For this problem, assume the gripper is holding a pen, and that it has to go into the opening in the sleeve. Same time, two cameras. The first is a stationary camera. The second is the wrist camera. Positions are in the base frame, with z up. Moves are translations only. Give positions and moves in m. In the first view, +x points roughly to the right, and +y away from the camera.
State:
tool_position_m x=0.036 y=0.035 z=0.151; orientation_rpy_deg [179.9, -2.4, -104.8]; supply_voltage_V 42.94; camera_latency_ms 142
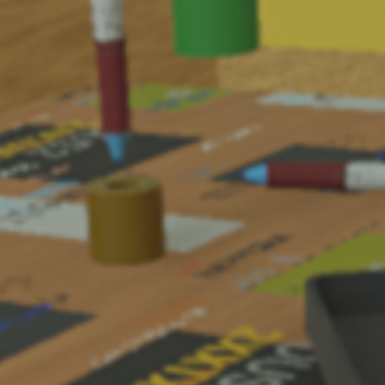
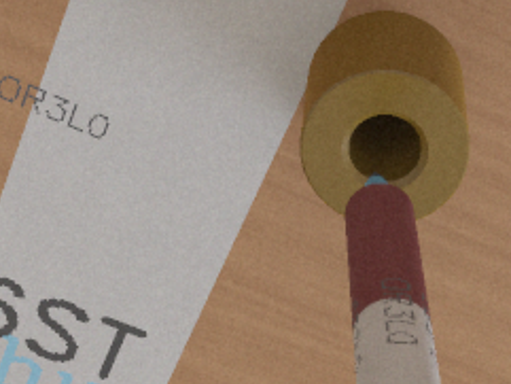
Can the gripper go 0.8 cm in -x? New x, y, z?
x=0.028 y=0.035 z=0.151
